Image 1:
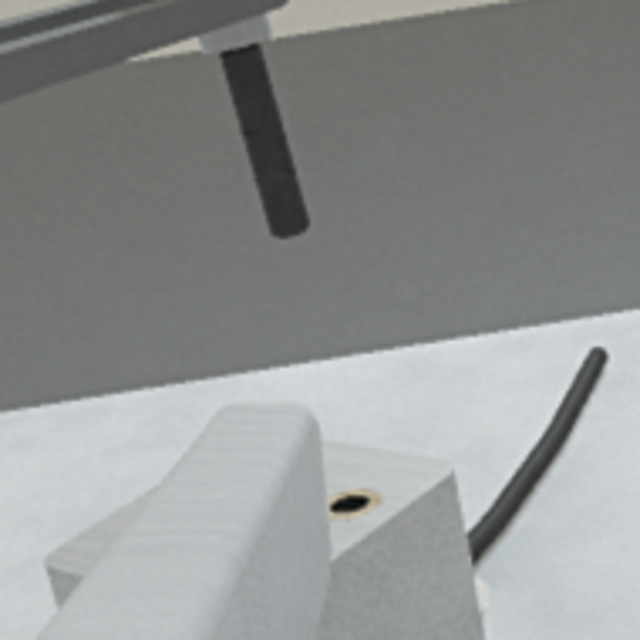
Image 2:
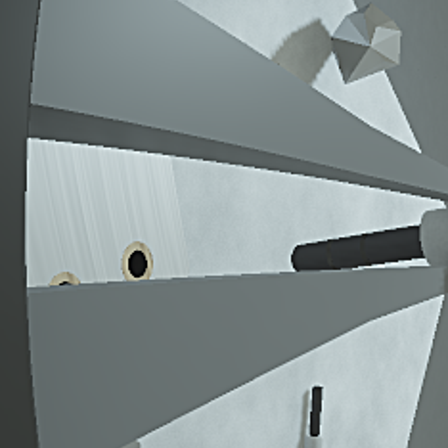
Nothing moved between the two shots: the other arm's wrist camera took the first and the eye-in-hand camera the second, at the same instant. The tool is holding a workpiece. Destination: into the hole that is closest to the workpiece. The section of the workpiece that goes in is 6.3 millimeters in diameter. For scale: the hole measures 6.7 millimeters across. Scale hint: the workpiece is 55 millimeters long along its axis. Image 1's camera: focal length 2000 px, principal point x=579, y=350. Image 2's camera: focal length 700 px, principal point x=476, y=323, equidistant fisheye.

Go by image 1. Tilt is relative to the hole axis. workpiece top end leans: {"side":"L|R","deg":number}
{"side":"L","deg":4}
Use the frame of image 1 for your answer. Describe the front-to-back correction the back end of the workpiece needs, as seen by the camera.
Leaning toward the camera
